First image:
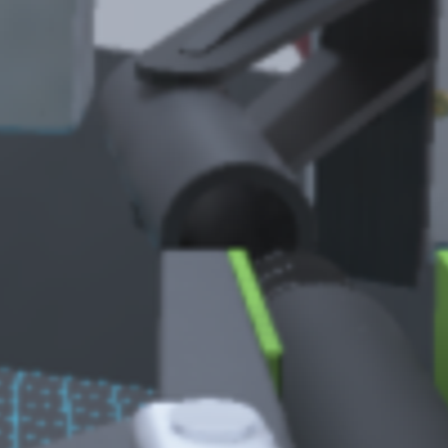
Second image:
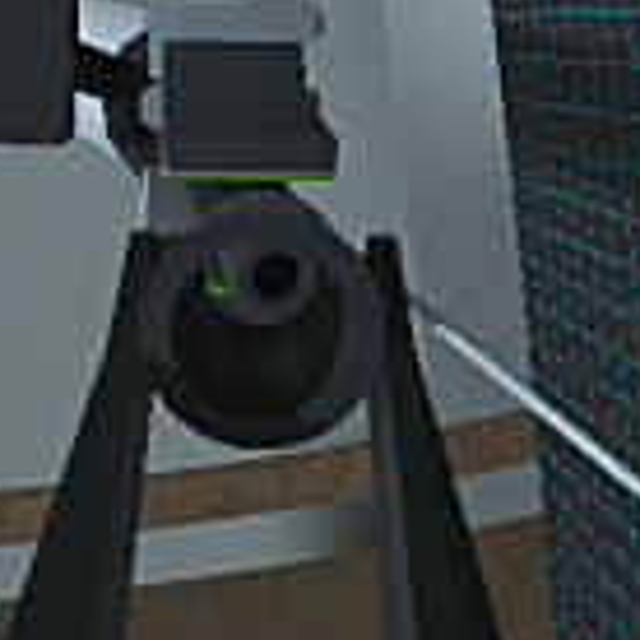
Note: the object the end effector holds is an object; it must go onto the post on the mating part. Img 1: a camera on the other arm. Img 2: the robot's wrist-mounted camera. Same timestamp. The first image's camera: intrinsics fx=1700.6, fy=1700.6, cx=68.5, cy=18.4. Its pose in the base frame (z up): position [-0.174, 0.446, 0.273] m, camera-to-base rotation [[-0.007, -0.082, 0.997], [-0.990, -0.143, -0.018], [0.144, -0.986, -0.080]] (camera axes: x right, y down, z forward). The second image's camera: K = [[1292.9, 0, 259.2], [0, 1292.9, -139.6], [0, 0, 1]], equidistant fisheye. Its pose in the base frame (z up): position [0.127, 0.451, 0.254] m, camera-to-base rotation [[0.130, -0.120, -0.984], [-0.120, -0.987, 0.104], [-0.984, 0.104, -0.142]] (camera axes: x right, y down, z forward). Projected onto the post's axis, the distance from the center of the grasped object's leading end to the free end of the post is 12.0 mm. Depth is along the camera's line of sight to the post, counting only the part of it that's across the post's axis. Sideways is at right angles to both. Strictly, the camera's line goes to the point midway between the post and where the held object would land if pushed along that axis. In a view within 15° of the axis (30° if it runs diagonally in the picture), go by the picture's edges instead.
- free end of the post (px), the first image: (288, 299)
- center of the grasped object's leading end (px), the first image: (239, 239)
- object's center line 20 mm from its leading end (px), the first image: (202, 178)
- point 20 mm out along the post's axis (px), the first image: (264, 244)
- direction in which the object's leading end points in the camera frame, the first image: [0.11, 0.22, -0.97]
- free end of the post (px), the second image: (277, 277)
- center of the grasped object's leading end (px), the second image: (262, 267)
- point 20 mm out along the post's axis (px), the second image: (297, 317)
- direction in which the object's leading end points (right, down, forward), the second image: [0.00, 0.22, 0.97]
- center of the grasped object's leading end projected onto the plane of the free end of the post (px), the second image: (253, 246)
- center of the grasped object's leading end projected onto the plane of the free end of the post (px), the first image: (251, 271)
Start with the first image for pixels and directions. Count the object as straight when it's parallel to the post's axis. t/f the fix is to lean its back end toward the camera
false
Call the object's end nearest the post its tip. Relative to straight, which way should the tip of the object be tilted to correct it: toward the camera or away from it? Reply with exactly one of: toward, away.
toward
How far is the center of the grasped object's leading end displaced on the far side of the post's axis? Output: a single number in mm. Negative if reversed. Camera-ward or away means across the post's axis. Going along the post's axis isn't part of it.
-3.9
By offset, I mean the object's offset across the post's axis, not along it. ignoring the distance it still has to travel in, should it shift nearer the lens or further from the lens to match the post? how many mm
further from the lens, 3.9 mm
